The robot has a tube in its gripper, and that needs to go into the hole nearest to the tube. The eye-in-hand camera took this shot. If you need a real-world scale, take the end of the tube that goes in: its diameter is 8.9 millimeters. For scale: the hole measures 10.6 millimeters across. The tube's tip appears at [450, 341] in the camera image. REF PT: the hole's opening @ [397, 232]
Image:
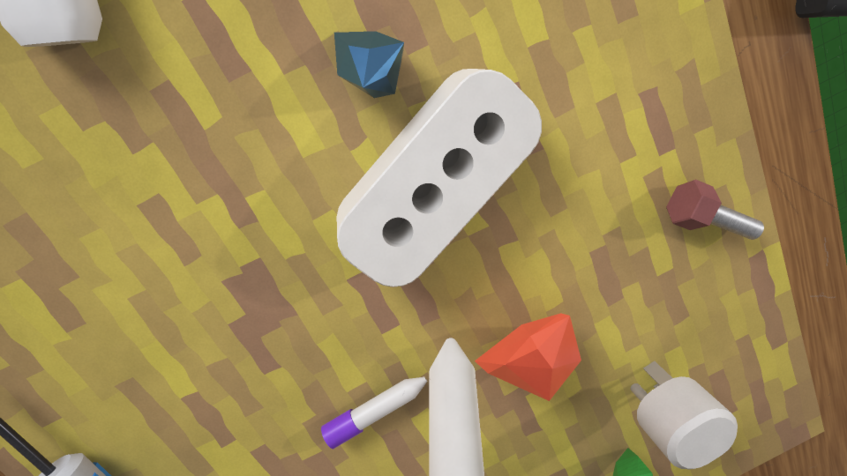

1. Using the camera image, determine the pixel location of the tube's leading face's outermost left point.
[445, 342]

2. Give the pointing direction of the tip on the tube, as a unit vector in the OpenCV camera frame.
[0.00, -0.59, 0.81]

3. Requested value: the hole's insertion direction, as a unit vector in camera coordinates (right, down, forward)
[-0.17, -0.31, 0.93]

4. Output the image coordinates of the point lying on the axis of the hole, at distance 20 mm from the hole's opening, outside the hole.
[405, 252]

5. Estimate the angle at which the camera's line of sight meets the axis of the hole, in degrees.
19°

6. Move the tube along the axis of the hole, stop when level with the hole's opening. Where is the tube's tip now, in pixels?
[404, 230]

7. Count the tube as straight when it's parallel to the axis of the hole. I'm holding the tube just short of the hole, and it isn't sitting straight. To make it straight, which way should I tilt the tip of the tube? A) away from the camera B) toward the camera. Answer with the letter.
A

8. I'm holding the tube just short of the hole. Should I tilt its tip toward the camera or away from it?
Away from the camera.

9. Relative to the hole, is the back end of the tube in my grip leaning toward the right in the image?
No
